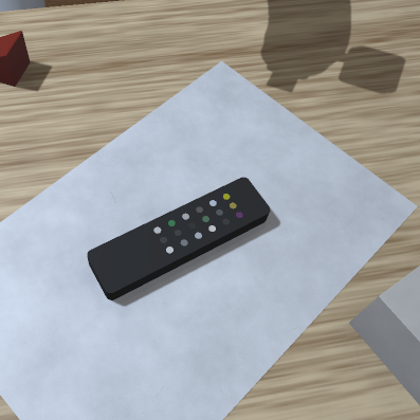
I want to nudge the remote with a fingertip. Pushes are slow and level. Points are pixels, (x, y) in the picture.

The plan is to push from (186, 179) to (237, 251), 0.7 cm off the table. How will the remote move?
It slides, and turns clockwise by about 40° (seen from above).
